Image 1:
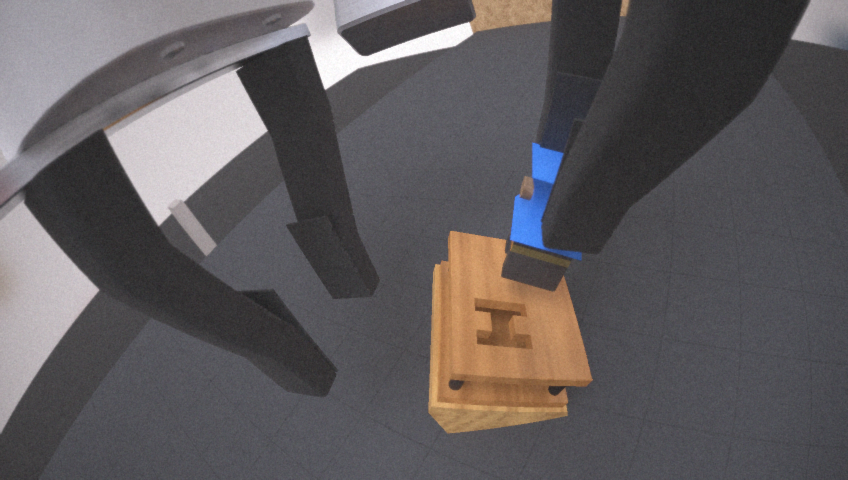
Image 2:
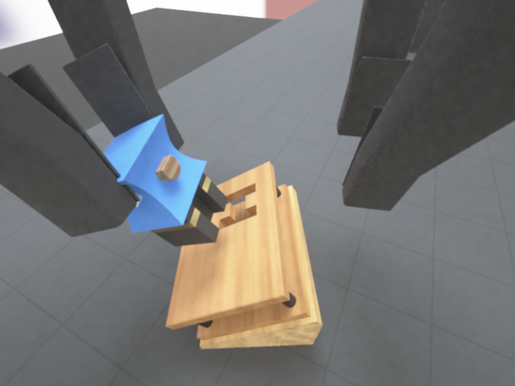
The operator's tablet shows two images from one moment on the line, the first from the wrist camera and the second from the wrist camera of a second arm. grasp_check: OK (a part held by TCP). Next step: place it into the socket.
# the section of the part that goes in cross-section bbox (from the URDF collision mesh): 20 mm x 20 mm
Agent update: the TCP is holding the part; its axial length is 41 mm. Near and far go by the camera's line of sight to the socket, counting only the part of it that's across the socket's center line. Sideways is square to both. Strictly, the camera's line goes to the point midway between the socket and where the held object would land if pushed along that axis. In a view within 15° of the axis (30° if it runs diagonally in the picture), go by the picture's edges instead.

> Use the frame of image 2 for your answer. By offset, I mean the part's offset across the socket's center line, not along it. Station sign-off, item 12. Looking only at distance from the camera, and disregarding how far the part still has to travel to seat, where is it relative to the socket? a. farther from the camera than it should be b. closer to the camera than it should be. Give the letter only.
b
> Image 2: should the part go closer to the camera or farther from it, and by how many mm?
farther from the camera, 9 mm
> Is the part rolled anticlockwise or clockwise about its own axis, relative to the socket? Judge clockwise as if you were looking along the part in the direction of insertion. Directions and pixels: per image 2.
clockwise
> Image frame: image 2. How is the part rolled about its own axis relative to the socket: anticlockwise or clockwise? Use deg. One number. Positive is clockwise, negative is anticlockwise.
13
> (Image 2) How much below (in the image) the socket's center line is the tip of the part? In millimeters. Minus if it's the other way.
16
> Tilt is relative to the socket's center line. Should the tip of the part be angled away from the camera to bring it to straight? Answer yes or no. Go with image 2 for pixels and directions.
no
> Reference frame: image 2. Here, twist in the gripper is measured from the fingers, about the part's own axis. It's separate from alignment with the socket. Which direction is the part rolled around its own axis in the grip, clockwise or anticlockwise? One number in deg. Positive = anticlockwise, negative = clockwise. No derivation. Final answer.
-9
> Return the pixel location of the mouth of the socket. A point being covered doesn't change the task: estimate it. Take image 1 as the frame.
[502, 323]
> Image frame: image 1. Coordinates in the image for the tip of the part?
[528, 267]
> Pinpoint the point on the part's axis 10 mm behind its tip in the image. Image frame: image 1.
[537, 246]
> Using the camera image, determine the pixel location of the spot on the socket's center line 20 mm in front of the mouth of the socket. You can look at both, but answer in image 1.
[523, 286]
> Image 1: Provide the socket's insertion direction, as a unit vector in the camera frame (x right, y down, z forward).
[-0.17, 0.74, 0.65]
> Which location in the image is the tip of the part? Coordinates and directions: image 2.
[203, 223]
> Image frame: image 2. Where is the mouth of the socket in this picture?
[237, 205]
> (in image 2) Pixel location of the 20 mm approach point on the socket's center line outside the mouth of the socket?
[211, 179]
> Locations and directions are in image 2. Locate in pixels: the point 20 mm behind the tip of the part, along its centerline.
[168, 194]
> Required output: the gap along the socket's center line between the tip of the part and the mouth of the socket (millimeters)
14
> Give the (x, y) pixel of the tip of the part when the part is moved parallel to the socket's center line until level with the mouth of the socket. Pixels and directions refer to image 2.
[222, 239]
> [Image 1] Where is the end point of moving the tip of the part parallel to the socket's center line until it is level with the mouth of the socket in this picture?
[516, 291]
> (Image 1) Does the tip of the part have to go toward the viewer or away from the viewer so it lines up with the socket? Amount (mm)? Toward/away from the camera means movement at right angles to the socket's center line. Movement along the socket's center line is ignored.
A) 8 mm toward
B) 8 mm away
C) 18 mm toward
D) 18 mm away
C
